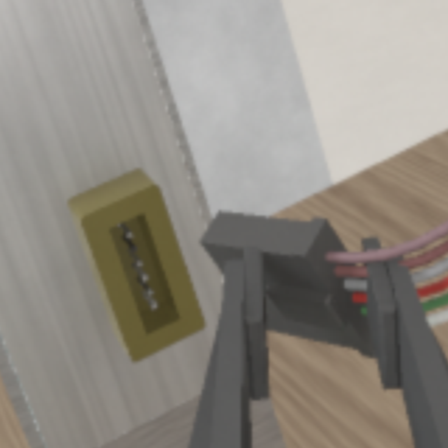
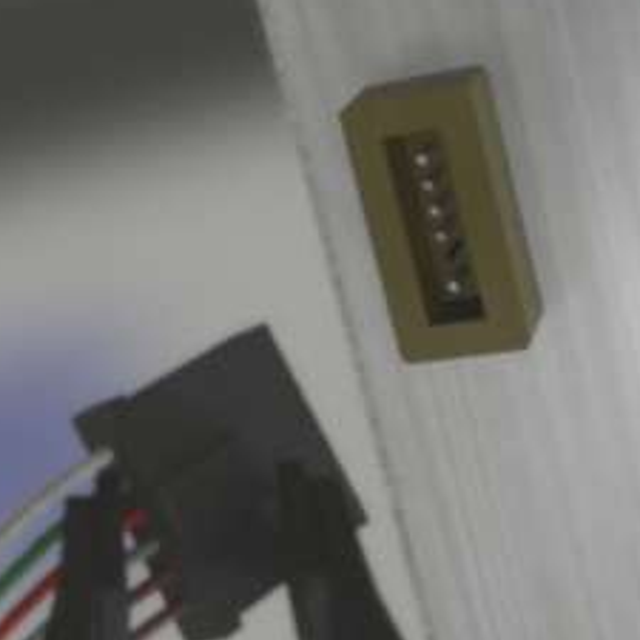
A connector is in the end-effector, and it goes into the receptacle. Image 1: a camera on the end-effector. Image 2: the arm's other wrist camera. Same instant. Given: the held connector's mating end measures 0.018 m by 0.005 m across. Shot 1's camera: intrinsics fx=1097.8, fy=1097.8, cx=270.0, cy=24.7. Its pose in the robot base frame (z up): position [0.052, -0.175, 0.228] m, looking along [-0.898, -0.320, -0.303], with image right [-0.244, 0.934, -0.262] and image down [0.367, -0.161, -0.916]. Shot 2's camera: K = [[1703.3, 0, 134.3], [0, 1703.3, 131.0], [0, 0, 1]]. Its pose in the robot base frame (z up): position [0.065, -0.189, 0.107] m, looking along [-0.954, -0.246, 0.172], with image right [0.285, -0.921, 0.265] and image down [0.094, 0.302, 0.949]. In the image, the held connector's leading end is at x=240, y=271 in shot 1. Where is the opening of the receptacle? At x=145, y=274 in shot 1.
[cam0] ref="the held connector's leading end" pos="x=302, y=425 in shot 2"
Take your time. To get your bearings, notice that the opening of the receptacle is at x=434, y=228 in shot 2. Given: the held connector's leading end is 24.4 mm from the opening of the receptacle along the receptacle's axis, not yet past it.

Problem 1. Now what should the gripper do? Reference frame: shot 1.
Tilt the connector's rear end 25° left and 9° down in the image, pivoting on its leading end. Turn it 19° clockwise, as seen from its rear end. Shift the connector 5.2 mm left and 9.5 mm down in the image. Then guide it straight in.
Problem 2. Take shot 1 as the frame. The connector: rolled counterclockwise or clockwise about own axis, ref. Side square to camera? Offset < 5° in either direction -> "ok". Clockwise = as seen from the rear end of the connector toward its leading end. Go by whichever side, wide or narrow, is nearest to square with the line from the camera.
clockwise
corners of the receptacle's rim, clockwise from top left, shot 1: x=108, y=228, x=144, y=212, x=180, y=318, x=146, y=335
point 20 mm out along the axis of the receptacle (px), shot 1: x=191, y=333
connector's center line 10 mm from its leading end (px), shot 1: x=301, y=281
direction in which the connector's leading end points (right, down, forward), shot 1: [-0.76, 0.02, 0.65]
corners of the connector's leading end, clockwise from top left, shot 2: x=233, y=334, x=267, y=319, x=373, y=519, x=335, y=528
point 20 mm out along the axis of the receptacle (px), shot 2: x=382, y=306
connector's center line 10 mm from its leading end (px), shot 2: x=216, y=480
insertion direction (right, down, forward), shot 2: [0.37, -0.26, 0.89]
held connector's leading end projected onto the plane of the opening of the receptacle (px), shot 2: x=374, y=317
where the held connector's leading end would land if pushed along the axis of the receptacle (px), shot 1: x=177, y=208
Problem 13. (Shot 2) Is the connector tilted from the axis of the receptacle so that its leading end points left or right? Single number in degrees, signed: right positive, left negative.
25
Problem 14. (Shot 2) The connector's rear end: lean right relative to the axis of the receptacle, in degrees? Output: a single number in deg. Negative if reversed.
-25
